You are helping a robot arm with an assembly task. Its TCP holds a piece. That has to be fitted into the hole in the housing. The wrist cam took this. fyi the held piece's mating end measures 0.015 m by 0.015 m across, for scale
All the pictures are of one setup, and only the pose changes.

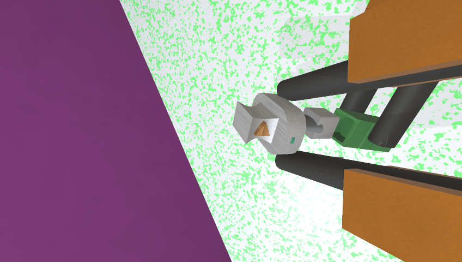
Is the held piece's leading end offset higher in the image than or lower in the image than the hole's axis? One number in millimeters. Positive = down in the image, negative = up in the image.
-0.8

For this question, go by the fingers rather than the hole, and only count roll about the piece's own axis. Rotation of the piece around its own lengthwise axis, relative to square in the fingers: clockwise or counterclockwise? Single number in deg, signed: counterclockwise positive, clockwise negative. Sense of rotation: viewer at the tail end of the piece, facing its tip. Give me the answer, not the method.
-27

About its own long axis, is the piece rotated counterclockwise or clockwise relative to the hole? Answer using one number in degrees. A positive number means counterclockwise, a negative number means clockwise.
-1

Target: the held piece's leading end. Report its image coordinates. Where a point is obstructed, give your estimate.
(327,123)

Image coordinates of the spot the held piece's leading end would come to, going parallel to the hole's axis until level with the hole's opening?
(336,124)

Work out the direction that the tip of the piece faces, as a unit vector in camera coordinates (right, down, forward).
[0.93, -0.01, 0.37]

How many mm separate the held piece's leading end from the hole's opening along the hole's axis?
8.0 mm

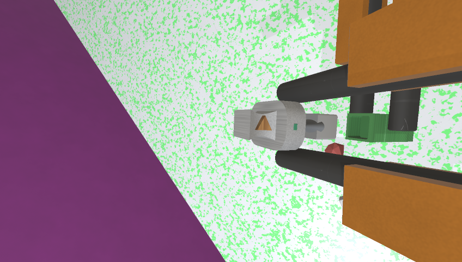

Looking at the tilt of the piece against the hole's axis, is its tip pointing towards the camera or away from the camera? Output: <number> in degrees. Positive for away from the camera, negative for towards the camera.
0

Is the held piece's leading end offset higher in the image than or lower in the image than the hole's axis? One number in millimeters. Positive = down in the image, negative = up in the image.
0.0

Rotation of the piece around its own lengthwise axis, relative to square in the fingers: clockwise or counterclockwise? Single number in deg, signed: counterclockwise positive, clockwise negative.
-3

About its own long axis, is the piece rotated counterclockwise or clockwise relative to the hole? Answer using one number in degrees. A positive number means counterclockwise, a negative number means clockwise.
0

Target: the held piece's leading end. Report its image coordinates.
(327,126)

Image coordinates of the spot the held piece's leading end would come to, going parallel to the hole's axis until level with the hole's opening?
(358,127)

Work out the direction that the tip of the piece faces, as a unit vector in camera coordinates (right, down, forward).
[0.93, 0.01, 0.37]

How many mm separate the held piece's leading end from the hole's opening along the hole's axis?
26.7 mm
